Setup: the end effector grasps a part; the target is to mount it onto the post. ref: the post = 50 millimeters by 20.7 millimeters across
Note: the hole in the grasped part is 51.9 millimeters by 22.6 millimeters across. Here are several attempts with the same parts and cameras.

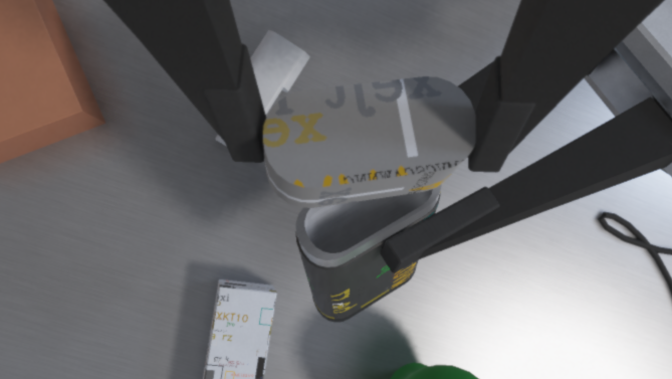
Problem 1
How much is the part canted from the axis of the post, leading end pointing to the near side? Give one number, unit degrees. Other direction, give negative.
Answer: -6
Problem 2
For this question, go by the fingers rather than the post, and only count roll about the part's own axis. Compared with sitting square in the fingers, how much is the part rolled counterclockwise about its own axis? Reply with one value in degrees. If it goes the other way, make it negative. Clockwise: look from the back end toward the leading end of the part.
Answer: 12
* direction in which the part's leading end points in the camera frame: [-0.14, 0.29, 0.95]

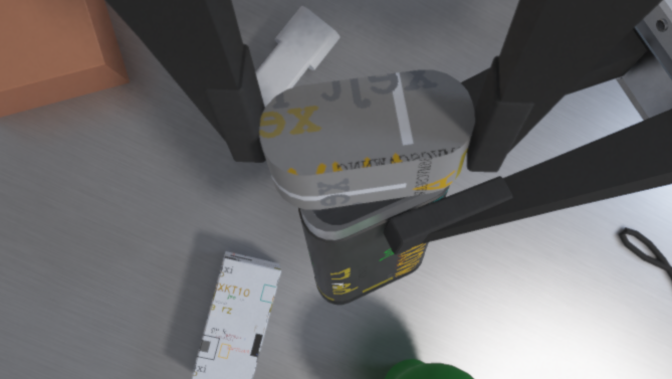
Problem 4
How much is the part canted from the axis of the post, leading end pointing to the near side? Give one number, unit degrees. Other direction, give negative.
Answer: 3
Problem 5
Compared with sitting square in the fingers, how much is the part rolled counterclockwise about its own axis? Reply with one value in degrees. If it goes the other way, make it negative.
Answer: 11
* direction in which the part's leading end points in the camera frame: [-0.02, 0.43, 0.90]

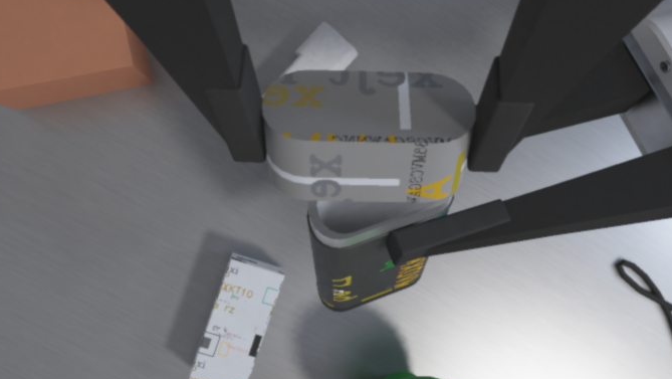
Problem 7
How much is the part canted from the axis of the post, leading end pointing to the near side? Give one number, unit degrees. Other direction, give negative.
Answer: 18
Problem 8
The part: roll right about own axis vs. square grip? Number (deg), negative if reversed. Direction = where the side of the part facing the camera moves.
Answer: 2
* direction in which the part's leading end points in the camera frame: [-0.06, 0.66, 0.75]

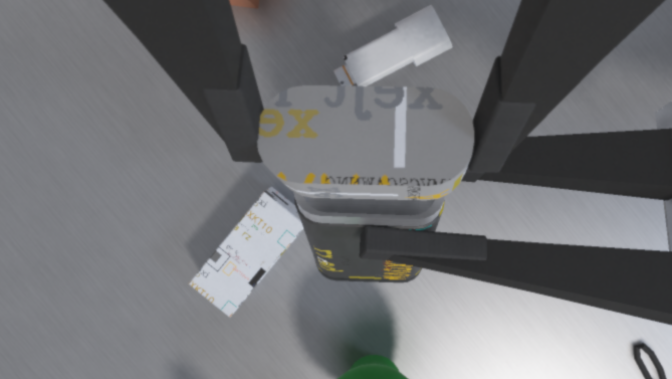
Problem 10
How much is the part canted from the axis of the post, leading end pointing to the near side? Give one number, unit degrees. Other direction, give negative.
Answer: -8
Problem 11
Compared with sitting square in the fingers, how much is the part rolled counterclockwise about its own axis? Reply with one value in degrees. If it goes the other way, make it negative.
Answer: 0
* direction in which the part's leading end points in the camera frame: [0.04, 0.22, 0.97]

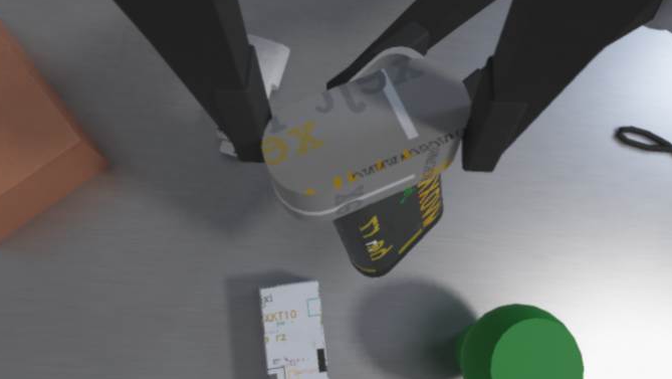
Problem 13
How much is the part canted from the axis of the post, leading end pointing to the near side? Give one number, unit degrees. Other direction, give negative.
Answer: -6
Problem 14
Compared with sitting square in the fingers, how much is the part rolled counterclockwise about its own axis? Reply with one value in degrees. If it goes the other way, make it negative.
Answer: 26
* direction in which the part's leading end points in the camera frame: [-0.04, 0.39, 0.92]

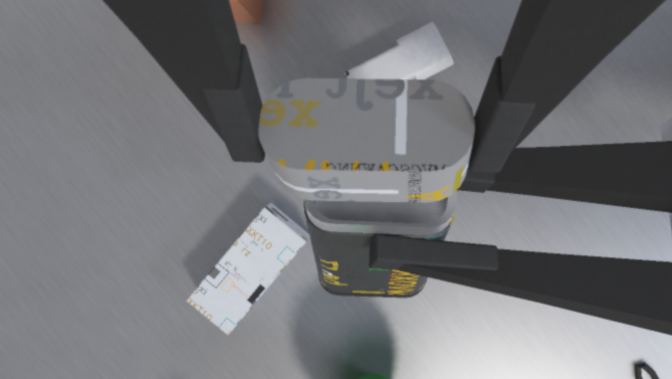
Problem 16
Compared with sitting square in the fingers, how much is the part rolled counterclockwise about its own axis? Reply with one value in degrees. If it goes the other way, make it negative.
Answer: 0
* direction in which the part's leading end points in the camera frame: [0.03, 0.39, 0.92]

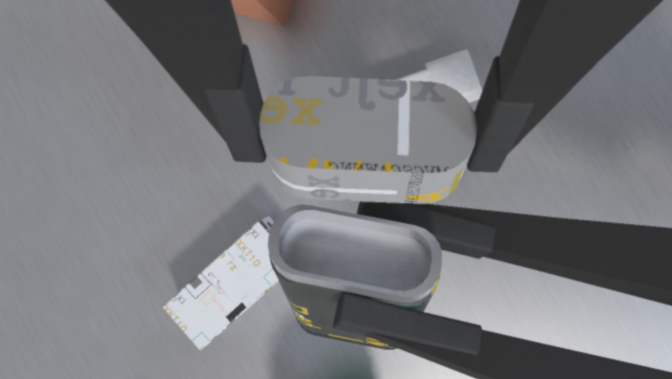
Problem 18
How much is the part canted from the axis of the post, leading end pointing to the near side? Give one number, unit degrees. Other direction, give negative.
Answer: 0
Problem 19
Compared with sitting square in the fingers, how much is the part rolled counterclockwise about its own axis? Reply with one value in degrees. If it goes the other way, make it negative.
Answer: 0
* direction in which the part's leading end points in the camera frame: [-0.04, 0.39, 0.92]

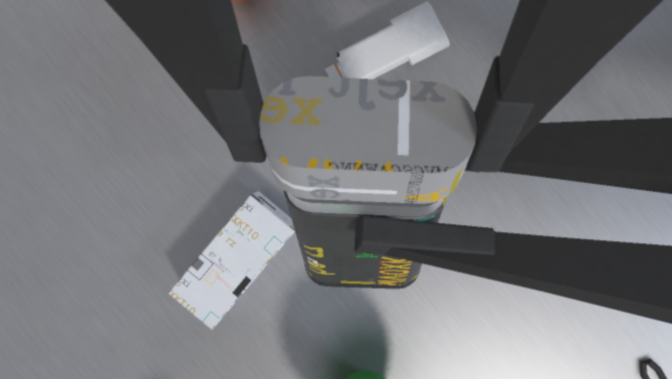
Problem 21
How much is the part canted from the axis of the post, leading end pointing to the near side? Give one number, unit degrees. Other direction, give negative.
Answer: 0
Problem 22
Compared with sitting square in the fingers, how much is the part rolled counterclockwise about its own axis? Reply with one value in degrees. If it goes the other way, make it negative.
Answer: 0
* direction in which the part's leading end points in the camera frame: [-0.04, 0.39, 0.92]
